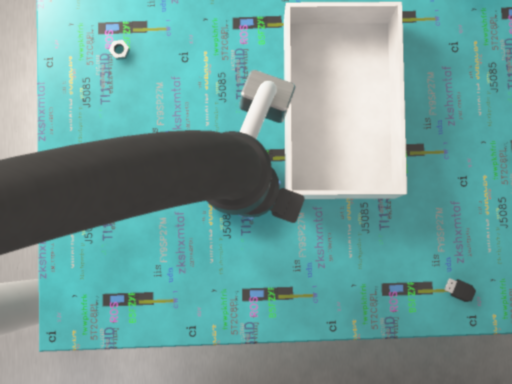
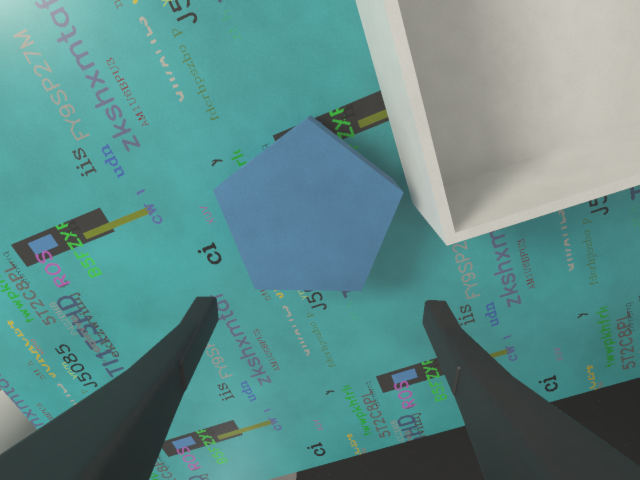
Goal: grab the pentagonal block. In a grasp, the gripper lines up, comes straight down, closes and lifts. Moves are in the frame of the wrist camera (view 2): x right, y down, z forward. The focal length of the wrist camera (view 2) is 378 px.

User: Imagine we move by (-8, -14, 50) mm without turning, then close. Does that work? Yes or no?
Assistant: Yes

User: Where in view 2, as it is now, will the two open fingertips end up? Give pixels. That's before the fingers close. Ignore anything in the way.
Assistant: (229, 260) and (378, 262)
